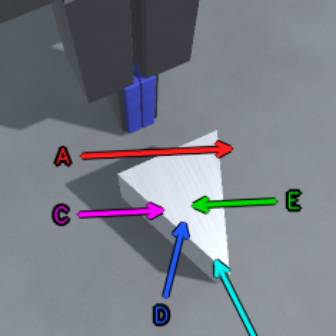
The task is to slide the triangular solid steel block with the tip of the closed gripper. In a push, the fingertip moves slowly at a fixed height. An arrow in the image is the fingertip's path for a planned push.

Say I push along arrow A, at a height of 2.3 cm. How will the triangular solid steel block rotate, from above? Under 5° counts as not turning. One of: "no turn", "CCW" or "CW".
CW
